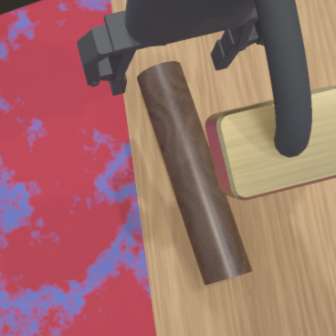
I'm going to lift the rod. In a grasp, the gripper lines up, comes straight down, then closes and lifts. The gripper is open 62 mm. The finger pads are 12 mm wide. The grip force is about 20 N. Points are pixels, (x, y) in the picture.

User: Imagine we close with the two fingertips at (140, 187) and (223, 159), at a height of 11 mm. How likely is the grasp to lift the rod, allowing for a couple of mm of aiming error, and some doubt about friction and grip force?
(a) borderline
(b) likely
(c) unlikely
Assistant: b
